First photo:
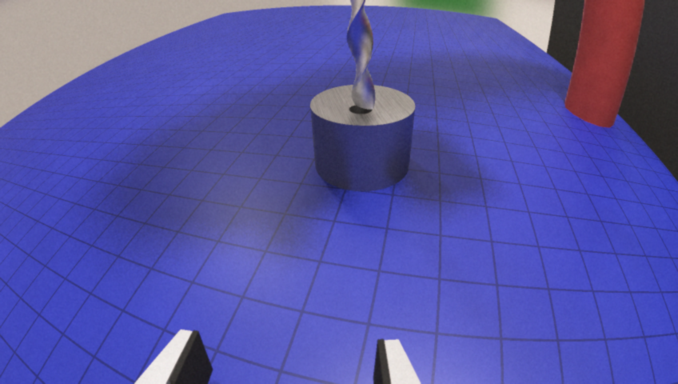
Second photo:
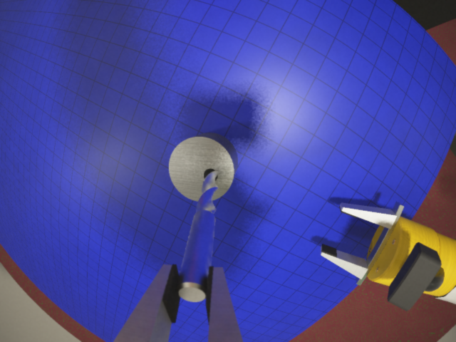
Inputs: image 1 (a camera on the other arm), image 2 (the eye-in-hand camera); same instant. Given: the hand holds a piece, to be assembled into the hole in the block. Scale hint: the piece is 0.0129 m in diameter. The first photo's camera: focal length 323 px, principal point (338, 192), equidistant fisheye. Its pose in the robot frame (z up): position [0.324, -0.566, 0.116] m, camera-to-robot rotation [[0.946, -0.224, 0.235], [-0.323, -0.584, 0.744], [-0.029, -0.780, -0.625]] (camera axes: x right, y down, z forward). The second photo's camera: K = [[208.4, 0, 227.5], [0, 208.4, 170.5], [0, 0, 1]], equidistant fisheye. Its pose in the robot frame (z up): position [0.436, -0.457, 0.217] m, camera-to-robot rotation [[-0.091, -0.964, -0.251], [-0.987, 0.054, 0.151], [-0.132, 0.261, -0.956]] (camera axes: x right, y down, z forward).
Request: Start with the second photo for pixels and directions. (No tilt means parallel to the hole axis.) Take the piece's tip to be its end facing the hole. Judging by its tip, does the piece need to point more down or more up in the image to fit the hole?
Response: down
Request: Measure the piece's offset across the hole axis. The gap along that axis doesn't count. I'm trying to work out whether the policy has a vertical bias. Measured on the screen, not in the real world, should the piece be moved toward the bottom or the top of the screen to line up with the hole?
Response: Bottom
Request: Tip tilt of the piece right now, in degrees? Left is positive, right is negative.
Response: +8°
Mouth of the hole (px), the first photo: (360, 109)
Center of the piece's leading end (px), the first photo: (363, 105)
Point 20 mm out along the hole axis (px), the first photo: (360, 75)
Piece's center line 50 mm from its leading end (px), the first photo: (358, 17)
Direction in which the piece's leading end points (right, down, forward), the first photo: [0.09, 0.67, 0.73]
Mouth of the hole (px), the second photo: (210, 175)
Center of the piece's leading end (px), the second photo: (212, 175)
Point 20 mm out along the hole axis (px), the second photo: (205, 182)
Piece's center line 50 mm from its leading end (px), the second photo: (207, 203)
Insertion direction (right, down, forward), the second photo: [0.13, -0.26, 0.96]
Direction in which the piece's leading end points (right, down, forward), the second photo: [0.00, -0.35, 0.94]
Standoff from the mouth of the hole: 3.3 mm
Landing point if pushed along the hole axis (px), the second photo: (213, 174)
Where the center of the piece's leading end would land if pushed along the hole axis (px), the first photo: (363, 110)
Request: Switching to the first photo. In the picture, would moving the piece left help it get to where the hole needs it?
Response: Yes
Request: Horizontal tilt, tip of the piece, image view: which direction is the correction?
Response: Left
